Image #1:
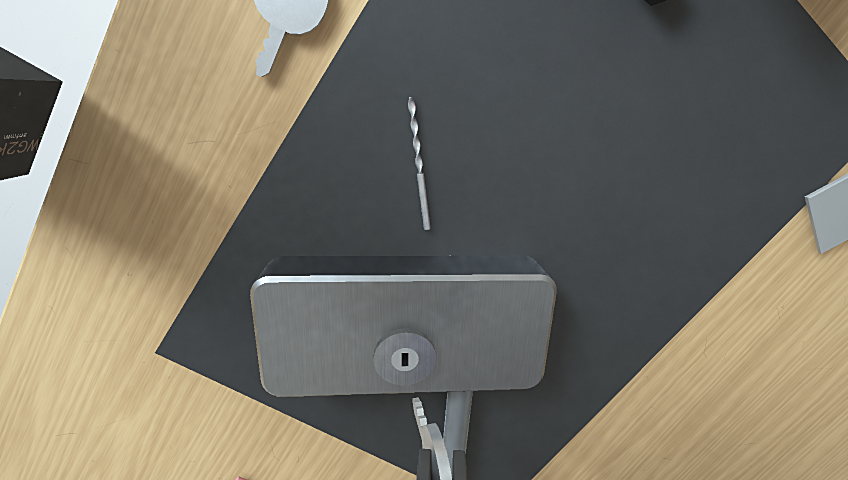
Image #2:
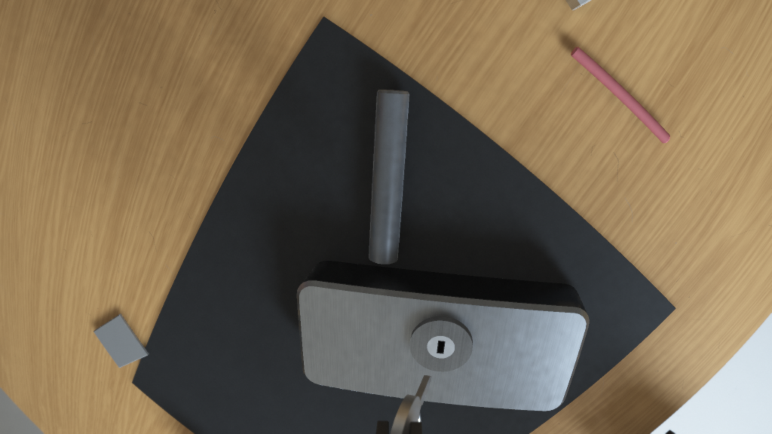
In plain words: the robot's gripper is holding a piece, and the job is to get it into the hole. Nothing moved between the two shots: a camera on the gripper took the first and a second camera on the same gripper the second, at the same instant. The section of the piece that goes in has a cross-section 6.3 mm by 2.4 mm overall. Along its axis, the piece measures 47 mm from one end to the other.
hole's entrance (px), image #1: (404, 359)
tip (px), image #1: (415, 399)
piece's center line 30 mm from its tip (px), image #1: (434, 463)
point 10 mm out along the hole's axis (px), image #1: (405, 373)
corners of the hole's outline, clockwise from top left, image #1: (401, 353), (408, 352), (408, 366), (401, 366)
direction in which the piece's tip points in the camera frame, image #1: [-0.22, -0.33, 0.92]
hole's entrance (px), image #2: (440, 347)
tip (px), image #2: (428, 377)
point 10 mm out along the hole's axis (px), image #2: (439, 360)
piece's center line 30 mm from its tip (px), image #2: (406, 429)
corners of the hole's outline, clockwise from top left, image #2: (438, 340), (445, 341), (443, 353), (436, 353)
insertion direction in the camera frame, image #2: [0.19, -0.31, 0.93]
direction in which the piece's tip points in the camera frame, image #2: [0.33, -0.29, 0.90]
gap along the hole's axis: 23.9 mm
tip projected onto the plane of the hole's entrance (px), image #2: (433, 343)
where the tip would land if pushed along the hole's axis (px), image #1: (412, 362)
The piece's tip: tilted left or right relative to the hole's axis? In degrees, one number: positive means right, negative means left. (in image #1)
-8.2
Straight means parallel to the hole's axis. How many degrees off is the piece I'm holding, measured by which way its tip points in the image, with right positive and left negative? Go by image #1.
-8.2°
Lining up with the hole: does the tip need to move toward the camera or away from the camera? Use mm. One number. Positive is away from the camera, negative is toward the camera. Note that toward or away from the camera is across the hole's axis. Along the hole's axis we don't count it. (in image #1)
-1.9
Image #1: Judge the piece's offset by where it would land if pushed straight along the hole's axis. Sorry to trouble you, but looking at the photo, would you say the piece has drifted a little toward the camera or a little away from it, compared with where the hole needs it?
away
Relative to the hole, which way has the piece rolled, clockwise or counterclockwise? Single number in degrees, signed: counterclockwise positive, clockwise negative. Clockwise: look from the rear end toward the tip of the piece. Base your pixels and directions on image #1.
1.9
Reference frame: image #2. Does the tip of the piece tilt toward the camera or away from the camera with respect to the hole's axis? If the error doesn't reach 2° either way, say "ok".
ok
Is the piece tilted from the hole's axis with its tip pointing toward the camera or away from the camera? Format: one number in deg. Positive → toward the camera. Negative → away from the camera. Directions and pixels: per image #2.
-0.2
